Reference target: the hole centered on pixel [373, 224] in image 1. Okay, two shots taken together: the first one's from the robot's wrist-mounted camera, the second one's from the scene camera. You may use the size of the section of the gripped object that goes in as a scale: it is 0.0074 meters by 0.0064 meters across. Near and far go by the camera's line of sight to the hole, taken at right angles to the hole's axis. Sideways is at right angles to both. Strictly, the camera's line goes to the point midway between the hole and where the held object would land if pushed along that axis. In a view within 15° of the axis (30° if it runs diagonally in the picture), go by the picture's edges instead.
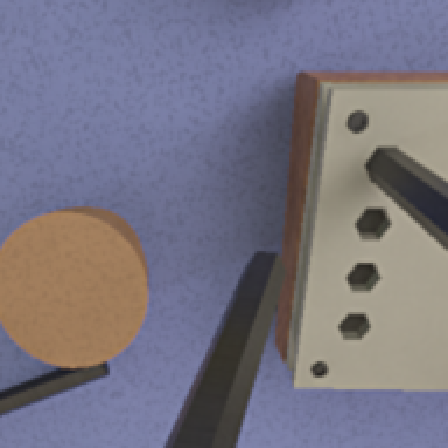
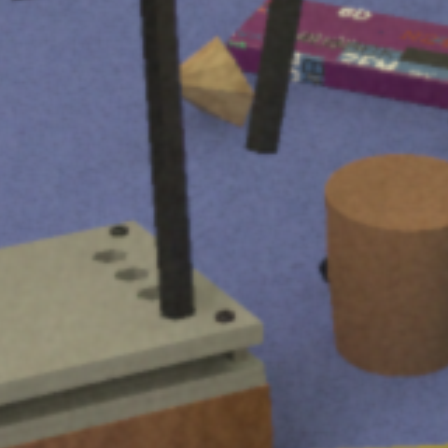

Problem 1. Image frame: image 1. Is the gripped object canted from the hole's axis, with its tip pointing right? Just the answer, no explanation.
yes
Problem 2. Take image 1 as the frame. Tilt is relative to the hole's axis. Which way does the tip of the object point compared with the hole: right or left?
Right
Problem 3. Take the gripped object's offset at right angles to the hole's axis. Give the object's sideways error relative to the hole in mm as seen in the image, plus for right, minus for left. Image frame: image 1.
-20.8 mm
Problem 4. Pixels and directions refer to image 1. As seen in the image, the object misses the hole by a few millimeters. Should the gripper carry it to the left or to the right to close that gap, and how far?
To the right, 20.8 mm
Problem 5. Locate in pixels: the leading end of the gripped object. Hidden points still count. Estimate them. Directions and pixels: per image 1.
(265, 268)
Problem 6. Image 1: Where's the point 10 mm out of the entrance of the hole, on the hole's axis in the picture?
(386, 239)
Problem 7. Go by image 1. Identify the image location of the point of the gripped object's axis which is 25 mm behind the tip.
(243, 329)
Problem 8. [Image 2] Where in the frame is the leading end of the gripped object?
(261, 150)
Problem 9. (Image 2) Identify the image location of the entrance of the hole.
(154, 293)
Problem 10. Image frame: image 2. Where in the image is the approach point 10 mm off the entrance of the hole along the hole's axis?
(151, 246)
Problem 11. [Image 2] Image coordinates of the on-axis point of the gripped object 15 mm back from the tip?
(273, 78)
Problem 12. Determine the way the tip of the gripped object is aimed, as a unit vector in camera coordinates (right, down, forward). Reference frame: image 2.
[-0.18, 0.96, 0.20]
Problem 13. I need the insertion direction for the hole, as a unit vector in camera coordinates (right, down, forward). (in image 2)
[0.02, 0.95, 0.33]
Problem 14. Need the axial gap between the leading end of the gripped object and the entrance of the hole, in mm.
25.3
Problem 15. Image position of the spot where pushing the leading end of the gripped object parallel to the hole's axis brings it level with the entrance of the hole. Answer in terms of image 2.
(267, 266)
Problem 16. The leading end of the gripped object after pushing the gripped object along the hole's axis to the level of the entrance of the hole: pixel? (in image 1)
(252, 225)
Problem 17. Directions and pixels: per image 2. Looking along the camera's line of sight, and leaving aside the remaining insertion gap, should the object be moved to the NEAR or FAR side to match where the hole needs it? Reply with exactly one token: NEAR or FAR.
NEAR
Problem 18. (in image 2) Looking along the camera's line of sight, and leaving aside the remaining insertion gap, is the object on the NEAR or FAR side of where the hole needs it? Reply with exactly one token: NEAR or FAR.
FAR
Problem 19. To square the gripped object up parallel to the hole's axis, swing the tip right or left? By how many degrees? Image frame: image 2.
12 degrees right
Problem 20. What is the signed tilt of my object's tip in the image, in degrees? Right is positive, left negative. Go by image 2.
-12°
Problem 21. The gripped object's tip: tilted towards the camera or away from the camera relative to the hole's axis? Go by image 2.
towards
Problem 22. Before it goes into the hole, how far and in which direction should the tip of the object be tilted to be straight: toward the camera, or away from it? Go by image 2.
6° away from the camera
